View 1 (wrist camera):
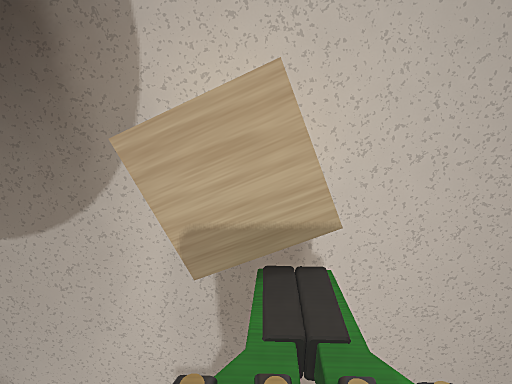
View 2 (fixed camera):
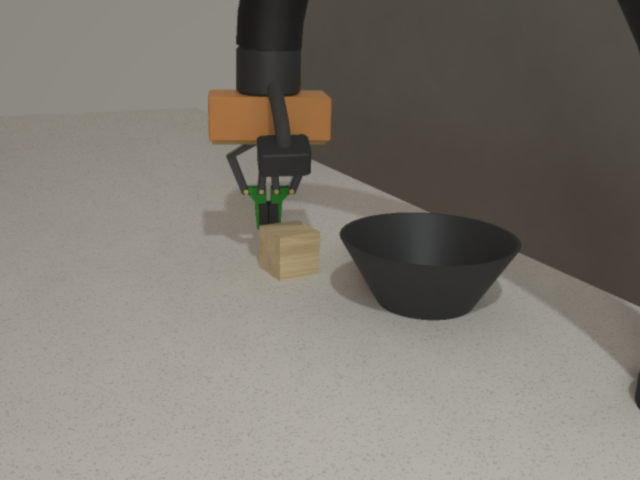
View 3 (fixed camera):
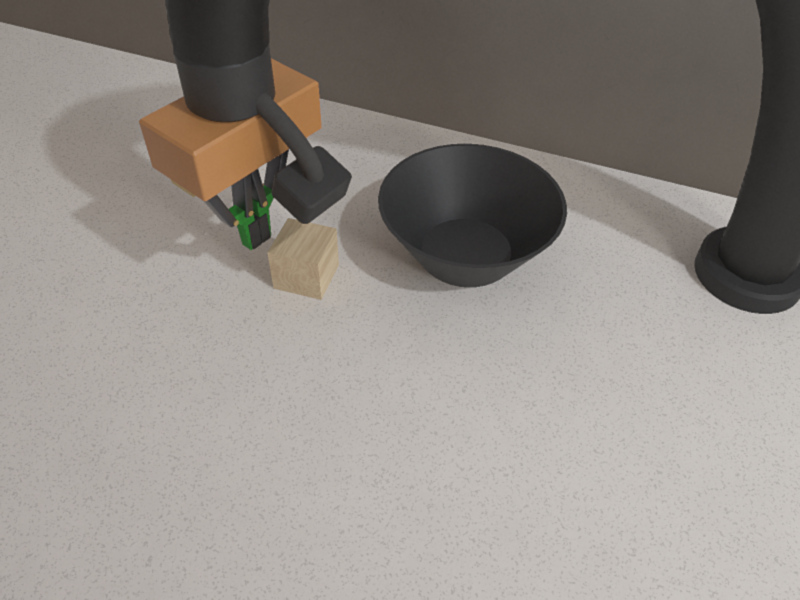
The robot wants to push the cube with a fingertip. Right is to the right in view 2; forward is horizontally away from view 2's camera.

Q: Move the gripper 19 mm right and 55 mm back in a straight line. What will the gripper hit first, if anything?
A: The cube
